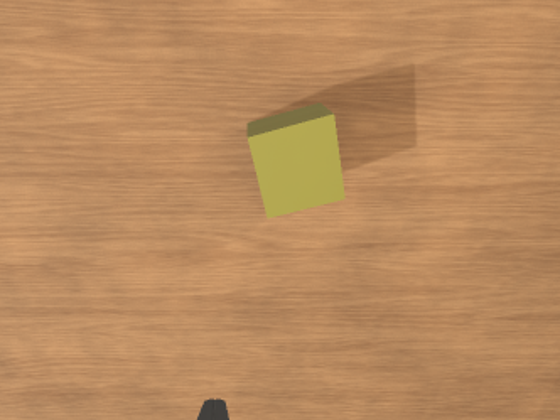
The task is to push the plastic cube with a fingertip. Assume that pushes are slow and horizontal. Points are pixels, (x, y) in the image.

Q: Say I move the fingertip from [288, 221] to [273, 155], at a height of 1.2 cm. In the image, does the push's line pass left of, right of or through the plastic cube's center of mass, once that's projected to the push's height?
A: Left of it

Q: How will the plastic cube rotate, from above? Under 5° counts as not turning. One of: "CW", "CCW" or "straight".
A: CW
